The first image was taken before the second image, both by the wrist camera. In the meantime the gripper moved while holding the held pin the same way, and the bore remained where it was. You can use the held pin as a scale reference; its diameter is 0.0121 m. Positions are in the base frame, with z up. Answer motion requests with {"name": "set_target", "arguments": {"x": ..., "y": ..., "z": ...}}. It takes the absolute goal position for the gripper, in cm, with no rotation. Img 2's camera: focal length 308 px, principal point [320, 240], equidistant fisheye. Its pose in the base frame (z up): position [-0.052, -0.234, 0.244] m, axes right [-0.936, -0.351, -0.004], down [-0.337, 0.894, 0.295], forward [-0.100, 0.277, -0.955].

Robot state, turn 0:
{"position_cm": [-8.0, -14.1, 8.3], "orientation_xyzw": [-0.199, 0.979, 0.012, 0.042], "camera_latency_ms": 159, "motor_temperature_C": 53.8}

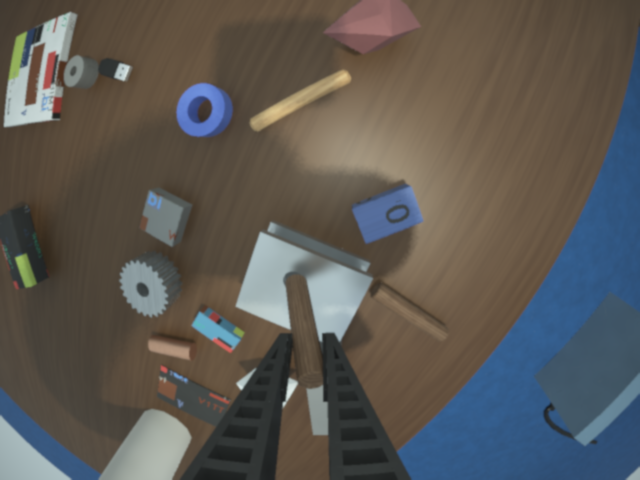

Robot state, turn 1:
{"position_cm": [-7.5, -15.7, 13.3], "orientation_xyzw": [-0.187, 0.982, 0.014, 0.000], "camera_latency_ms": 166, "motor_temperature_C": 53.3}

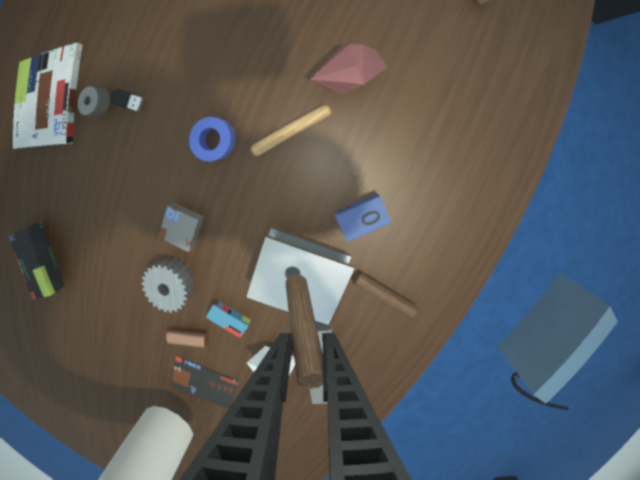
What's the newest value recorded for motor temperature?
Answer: 53.3 C
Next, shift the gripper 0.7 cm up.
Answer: {"name": "set_target", "arguments": {"x": -7.5, "y": -15.7, "z": 14.0}}
